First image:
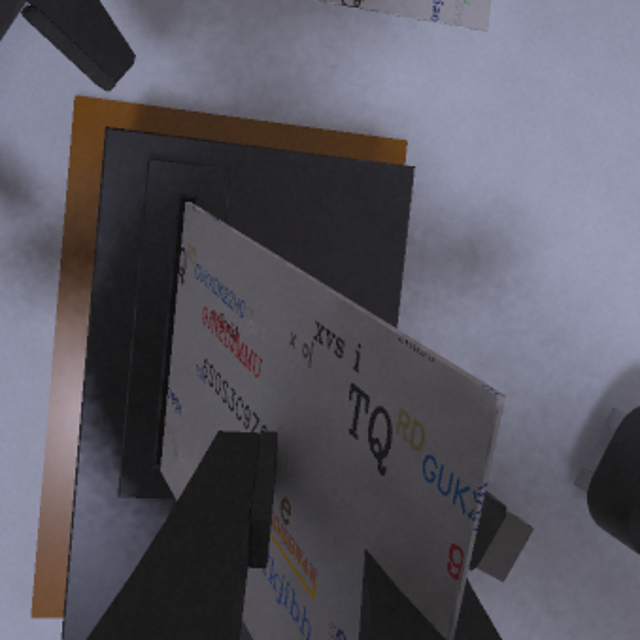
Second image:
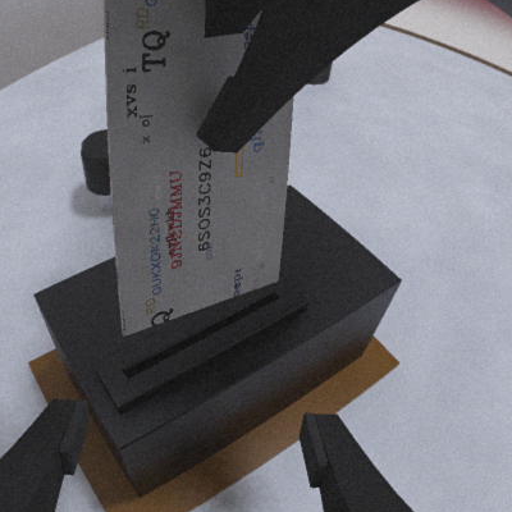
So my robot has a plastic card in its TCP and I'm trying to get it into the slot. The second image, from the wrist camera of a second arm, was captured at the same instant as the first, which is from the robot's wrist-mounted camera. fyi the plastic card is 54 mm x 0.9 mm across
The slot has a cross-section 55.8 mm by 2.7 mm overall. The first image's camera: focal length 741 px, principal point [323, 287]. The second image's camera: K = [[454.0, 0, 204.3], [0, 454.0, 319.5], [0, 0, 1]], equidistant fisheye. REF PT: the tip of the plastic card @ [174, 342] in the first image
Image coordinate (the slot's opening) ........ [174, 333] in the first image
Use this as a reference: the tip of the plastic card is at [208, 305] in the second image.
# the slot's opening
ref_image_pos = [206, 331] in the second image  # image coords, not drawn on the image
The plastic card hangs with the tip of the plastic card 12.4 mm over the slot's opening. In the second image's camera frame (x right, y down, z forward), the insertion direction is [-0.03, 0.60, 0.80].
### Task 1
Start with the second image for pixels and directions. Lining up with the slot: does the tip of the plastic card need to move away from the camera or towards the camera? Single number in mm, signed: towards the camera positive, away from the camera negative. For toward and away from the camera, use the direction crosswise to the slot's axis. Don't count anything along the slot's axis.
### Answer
0.0
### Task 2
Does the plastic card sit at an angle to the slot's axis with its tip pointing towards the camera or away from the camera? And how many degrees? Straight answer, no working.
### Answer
21 degrees towards
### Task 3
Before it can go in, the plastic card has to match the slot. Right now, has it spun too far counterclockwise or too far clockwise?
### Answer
counterclockwise
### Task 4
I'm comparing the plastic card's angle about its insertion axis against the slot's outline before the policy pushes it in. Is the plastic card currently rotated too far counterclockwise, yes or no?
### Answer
Yes.
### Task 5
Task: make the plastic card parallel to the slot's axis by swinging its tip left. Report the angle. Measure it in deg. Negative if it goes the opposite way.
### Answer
+1
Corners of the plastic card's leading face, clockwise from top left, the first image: [184, 208], [189, 209], [165, 463], [160, 464]
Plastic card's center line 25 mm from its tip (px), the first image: [219, 396]
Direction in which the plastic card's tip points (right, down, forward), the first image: [-0.46, -0.29, 0.84]
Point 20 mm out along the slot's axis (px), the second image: [209, 288]
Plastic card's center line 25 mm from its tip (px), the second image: [210, 222]
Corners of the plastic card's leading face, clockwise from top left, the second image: [127, 333], [273, 281], [275, 282], [129, 335]
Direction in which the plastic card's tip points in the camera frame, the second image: [-0.02, 0.84, 0.54]
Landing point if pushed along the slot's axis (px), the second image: [207, 330]
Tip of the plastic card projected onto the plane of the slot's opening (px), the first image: [174, 333]
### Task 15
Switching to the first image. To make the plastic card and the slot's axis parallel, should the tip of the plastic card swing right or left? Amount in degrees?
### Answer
16 degrees right
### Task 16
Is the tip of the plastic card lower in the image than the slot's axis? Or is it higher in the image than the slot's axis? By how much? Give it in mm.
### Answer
0.1 mm lower
